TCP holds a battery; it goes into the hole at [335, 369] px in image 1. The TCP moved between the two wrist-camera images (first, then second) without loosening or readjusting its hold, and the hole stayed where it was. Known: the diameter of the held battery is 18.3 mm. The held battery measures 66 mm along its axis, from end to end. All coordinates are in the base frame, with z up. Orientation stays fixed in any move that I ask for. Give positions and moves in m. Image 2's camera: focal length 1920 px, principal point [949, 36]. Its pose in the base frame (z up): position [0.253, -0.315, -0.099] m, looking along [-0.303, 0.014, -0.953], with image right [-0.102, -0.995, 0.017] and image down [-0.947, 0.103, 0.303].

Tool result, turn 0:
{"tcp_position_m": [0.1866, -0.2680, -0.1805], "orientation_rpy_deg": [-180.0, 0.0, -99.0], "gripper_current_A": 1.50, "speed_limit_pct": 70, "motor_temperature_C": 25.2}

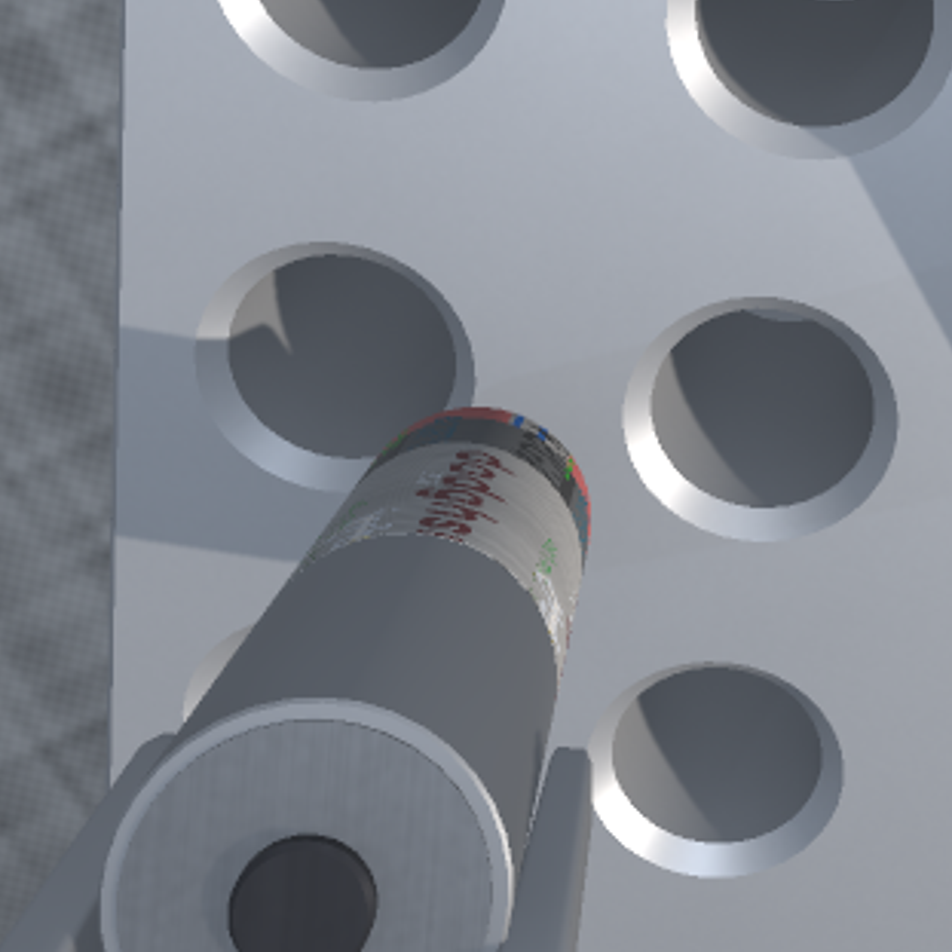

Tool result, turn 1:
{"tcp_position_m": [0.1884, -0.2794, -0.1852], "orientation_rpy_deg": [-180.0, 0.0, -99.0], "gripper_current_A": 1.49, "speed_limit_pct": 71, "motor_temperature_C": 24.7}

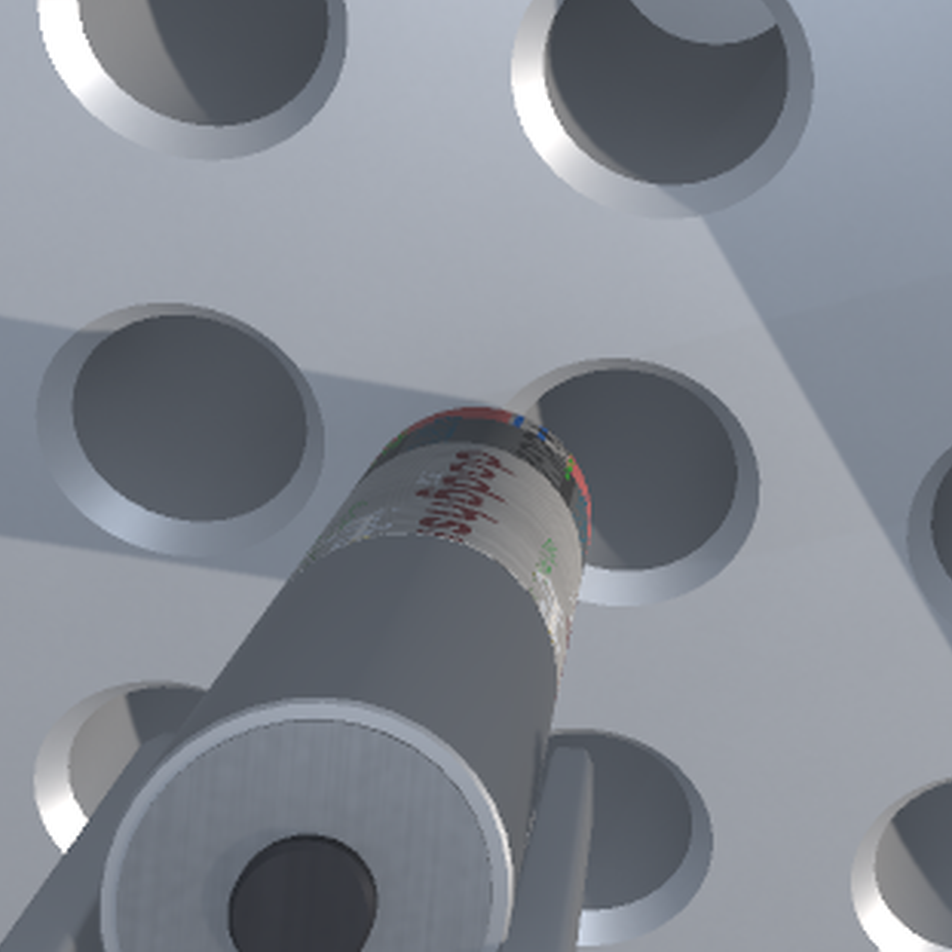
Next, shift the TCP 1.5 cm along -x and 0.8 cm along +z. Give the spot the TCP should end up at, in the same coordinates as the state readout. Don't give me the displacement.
[0.1734, -0.2794, -0.1772]

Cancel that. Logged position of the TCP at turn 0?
[0.1866, -0.2680, -0.1805]

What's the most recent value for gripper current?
1.49 A
